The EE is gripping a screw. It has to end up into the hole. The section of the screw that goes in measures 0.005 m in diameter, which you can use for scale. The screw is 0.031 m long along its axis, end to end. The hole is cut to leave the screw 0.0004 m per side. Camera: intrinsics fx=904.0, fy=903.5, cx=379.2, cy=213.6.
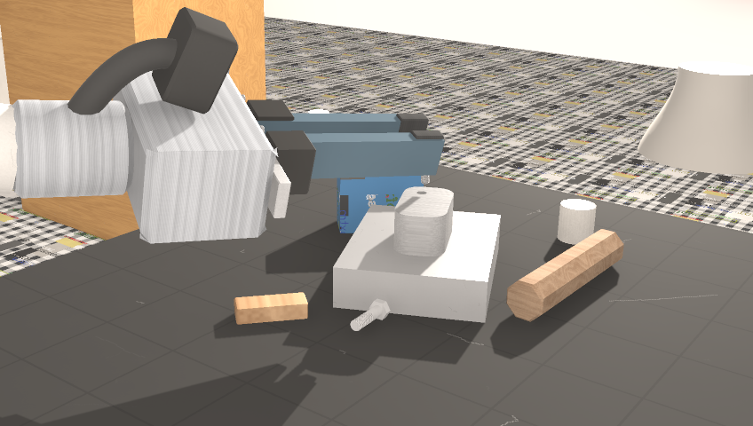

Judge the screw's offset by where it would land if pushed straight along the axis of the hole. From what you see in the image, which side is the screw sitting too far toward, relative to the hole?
The right
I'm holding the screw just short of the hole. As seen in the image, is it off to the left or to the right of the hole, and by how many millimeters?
To the right, 1.8 mm
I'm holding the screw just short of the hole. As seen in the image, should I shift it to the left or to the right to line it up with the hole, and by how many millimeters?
To the left, 1.8 mm
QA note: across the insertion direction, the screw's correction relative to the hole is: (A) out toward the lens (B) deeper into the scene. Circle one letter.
A
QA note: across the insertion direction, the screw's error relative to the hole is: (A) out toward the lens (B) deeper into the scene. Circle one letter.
B
